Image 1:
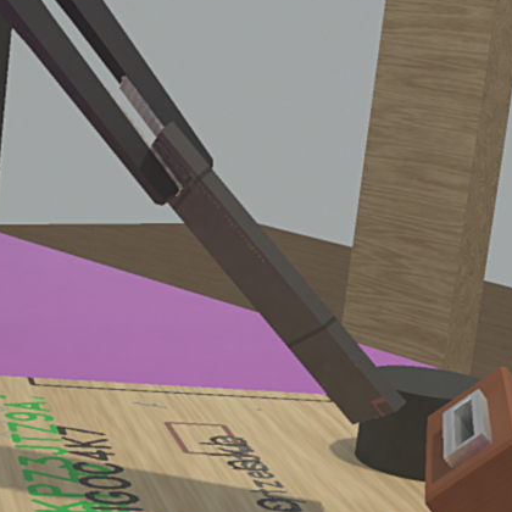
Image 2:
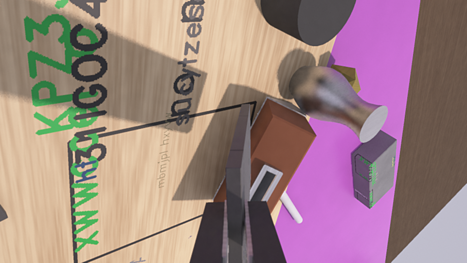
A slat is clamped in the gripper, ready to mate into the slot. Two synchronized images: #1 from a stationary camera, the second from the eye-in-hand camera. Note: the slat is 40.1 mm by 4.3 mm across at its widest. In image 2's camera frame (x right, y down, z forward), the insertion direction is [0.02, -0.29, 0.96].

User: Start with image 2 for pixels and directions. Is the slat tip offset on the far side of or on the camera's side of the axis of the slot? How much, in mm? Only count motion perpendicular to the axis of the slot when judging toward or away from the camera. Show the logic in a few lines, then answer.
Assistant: Image 2: tip at [246, 141], slot at [254, 202]
Image 1: tip at [378, 414], slot at [462, 421]
Let g be the gap along the axis, d the offset away from image 2's camera, and s the offset to the right in image 2
s ≈ -2.6 mm
In image 2 it looks -32.5 mm out along the axis: 0.46 g + 0.89 d + 0.01 s = -32.5
In image 1 it looks 15.6 mm out along the axis: 0.98 g - 0.19 d + 0.08 s = 15.6
Solving: g = 8.2 mm, d = -40.7 mm
Final answer: camera's side, 40.7 mm
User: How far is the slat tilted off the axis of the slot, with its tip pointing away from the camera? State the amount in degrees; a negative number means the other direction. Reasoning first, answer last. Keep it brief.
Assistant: Tip at [246, 141]
50 mm back along its center line: [242, 173]
If it were straight, that would be at [247, 179]
The difference has a component of 6.0 px towards the camera
At about 2.26 px/mm, that's 6.0 / 2.26 = 2.7 mm
Its back end leans asin(2.7 / 50) = 3° that way, so its tip points away from the camera
Final answer: 3
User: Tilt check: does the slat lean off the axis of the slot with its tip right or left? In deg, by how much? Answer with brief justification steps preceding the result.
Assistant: Tip at [246, 141]
50 mm back along its center line: [242, 173]
If it were straight, that would be at [247, 179]
The difference has a component of 5.1 px left
At about 2.44 px/mm, that's 5.1 / 2.44 = 2.1 mm
Its back end leans asin(2.1 / 50) = 2° that way, so its tip points right
Final answer: right, 2°
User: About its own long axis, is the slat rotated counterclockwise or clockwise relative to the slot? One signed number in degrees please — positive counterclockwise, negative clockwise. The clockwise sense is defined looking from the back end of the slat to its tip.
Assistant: 28
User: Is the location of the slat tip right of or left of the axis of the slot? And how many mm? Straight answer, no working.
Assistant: left, 2.6 mm
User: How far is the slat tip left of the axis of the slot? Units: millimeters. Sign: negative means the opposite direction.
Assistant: 2.6
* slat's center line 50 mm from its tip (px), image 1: [266, 280]
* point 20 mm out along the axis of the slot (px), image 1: [417, 360]
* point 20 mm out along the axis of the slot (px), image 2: [255, 220]
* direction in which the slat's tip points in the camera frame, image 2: [0.07, -0.24, 0.97]
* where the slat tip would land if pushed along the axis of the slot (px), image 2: [246, 136]
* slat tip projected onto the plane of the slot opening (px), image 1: [395, 437]
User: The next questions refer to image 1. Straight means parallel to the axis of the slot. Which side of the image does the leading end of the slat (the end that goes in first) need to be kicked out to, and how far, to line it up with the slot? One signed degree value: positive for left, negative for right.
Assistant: 3°
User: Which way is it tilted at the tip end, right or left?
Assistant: right
